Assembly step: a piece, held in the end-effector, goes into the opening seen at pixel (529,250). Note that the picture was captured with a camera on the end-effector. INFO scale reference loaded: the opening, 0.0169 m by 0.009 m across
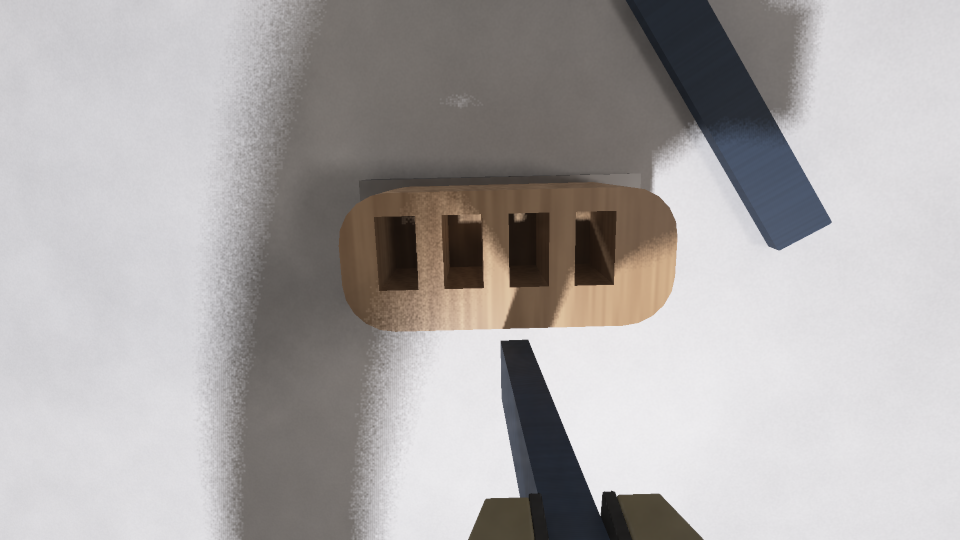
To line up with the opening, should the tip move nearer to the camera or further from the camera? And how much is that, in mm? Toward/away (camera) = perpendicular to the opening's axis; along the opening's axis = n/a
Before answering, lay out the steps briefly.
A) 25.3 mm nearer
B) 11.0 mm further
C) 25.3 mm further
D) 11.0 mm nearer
Tip at (514, 368), opening at (529, 250)
Gap along the axis ≈ 1.6 mm
Pushed straight in, it lands at (513, 365)
Its miss has a component of 105.0 px further from the camera
Scale that way ≈ 4.15 px/mm
Offset = 105.0 / 4.15 = 25.3 mm
=> A
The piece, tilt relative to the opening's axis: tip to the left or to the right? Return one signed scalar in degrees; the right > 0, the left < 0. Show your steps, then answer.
Tip at (514, 368)
50 mm back along its center line: (557, 523)
If it were straight, that would be at (545, 526)
The difference has a component of 13.0 px to the right
At about 7.61 px/mm, that's 13.0 / 7.61 = 1.7 mm
Its tail end leans asin(1.7 / 50) = 2° that way, so its tip points to the left
=> -2
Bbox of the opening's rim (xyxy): [508, 212, 549, 287]
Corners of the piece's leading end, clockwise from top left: (500, 339), (528, 338), (528, 395), (501, 397)
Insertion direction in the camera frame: [-0.01, -0.21, 0.98]
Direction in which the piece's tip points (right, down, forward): [-0.04, -0.21, 0.98]
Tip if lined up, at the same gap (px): (529, 251)
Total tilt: 2°
